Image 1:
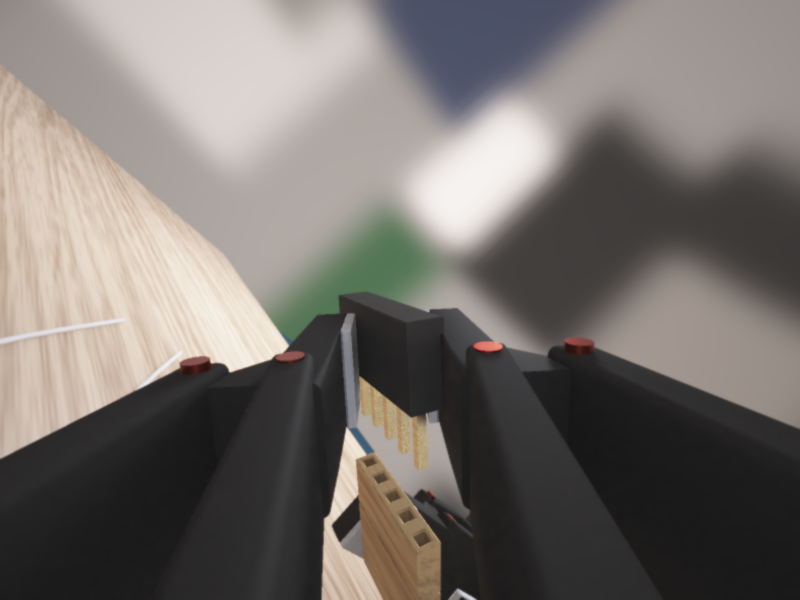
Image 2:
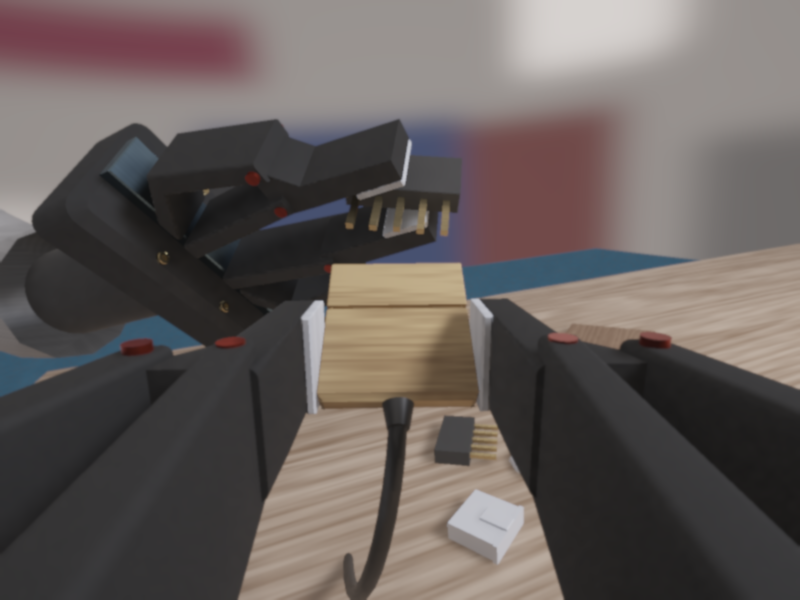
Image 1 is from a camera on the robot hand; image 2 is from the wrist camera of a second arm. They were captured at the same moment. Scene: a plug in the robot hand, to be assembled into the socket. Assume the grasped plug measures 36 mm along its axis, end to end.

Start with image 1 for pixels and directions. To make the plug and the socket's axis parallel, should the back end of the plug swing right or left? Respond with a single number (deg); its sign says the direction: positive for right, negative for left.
0
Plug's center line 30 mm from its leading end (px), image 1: (384, 327)
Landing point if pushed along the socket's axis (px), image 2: (396, 270)

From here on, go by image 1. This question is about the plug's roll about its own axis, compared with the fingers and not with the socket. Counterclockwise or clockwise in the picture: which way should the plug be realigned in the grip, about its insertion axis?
clockwise
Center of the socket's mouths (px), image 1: (392, 495)
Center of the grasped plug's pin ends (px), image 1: (390, 437)
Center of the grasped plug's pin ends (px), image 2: (396, 229)
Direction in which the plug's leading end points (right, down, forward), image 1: [0.05, 0.98, 0.19]
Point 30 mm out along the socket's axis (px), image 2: (395, 209)

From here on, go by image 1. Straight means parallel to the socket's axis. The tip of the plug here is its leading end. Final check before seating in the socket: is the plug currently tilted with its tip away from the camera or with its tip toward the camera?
It is tilted with its tip 8° toward the camera.

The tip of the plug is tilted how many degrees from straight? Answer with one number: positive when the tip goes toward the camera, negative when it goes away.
+8°
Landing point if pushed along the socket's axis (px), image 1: (393, 494)
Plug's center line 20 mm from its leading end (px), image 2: (402, 191)
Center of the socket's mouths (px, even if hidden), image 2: (396, 270)
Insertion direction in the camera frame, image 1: [0.03, 0.95, 0.32]

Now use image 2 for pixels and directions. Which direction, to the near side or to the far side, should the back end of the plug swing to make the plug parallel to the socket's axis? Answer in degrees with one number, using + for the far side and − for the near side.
3
